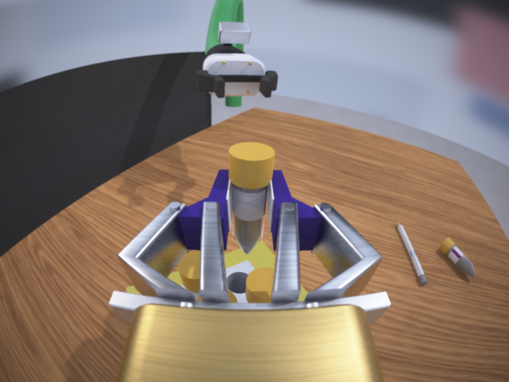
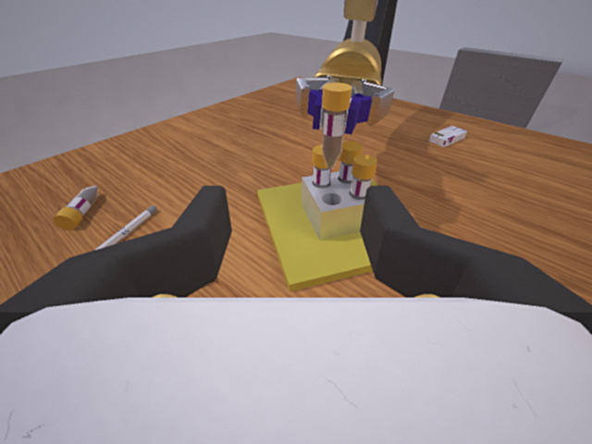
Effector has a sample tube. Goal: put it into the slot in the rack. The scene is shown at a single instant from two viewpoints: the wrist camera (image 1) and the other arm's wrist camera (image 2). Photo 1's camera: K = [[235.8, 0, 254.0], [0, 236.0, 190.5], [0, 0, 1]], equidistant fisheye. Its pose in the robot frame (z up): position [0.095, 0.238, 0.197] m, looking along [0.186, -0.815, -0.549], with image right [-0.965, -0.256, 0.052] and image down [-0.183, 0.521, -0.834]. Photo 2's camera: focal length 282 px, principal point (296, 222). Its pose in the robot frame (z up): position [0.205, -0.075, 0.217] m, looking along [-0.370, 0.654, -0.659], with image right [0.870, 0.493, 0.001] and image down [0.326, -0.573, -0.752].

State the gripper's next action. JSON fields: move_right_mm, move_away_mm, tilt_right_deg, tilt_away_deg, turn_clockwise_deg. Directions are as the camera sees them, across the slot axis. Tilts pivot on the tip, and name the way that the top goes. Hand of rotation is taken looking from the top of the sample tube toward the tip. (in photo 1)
{"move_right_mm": -4.7, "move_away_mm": -0.2, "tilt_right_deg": 0, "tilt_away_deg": 0, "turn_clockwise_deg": 0}
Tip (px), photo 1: (246, 251)
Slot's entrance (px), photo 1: (239, 282)
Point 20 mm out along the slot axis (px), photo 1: (239, 266)
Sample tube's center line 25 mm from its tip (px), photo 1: (248, 222)
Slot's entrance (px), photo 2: (331, 199)
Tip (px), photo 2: (330, 167)
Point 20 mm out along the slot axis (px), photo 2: (333, 182)
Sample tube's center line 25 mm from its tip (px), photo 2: (332, 142)
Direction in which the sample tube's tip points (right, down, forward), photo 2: [0.00, 0.75, 0.66]
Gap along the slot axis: 35 mm
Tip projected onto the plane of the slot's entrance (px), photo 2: (327, 198)
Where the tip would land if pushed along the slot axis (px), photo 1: (245, 282)
